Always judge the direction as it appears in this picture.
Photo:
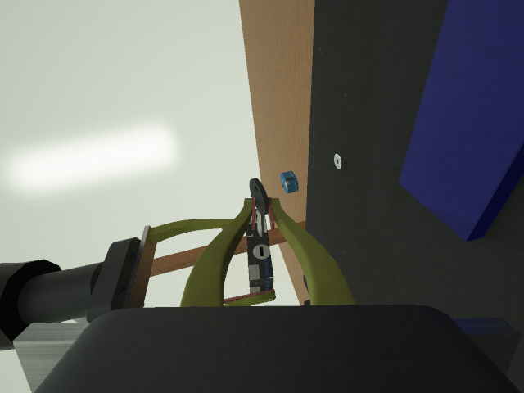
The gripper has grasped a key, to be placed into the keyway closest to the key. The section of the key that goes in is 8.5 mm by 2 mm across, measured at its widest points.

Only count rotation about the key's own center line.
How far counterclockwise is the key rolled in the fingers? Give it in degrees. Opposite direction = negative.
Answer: 25
